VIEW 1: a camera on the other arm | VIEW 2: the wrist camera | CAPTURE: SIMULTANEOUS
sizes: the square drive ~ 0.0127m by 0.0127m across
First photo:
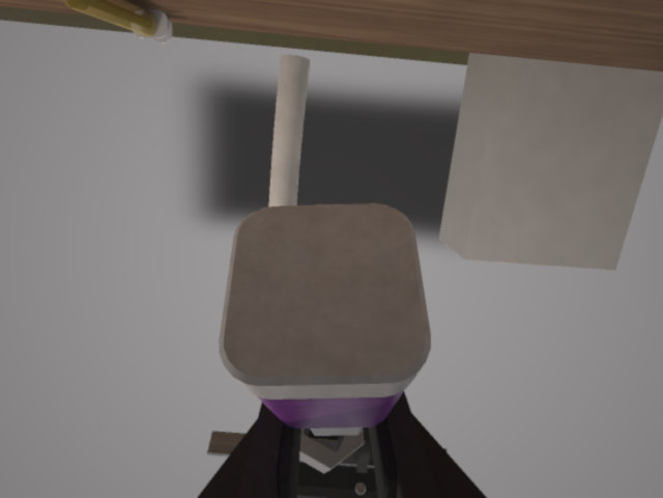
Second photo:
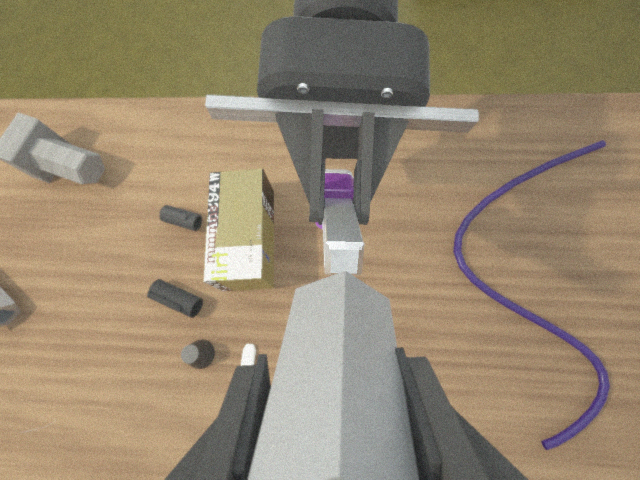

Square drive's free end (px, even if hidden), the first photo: [336, 410]
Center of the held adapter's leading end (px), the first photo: [328, 424]
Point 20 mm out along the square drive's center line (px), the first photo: [337, 420]
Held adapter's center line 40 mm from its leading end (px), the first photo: [323, 436]
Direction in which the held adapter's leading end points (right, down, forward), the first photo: [0.06, -0.52, -0.85]
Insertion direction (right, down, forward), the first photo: [-0.03, -0.52, -0.85]
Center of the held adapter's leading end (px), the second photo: [339, 315]
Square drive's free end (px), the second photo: [344, 261]
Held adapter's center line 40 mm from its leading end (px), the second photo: [332, 466]
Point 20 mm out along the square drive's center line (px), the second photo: [349, 296]
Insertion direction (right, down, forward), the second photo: [-0.01, -0.43, 0.90]
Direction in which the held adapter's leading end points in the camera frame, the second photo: [0.08, -0.43, 0.90]
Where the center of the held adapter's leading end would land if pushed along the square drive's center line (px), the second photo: [334, 261]
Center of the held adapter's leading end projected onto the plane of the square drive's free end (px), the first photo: [324, 410]

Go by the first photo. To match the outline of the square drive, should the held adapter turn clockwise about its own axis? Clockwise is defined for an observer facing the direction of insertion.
Yes

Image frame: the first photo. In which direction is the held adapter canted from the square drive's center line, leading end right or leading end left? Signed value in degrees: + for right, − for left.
5.0

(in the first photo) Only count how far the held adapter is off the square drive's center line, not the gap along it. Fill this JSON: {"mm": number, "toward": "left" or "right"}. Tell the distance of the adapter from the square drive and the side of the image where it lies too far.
{"mm": 3.3, "toward": "left"}

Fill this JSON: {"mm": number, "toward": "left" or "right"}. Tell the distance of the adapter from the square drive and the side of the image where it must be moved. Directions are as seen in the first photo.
{"mm": 3.3, "toward": "right"}

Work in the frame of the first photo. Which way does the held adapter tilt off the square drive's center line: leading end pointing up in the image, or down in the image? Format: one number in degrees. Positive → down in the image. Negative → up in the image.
-0.3
